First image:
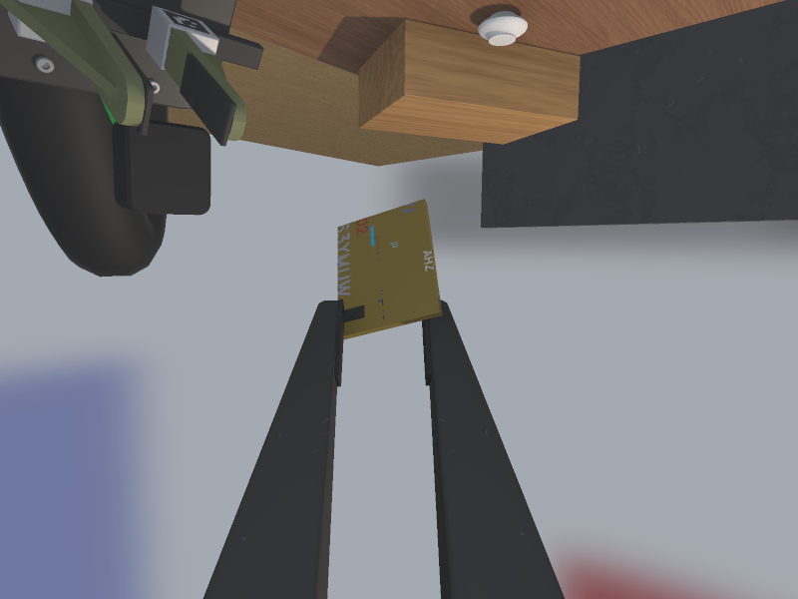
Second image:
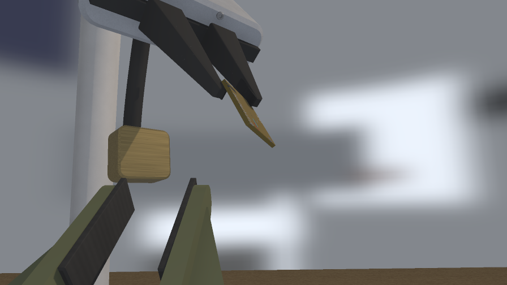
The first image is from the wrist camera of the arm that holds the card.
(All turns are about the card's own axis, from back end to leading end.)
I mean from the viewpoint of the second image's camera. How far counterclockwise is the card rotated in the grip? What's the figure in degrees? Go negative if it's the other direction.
-23

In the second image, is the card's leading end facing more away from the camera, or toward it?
Toward

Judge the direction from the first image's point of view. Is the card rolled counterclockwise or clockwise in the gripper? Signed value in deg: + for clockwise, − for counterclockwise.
-23

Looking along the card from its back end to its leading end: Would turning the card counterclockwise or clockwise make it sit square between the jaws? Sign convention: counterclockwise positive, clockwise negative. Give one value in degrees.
-23

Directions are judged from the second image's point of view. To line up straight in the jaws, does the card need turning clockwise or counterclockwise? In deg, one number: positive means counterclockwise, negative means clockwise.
23

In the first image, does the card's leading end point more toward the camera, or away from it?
Away
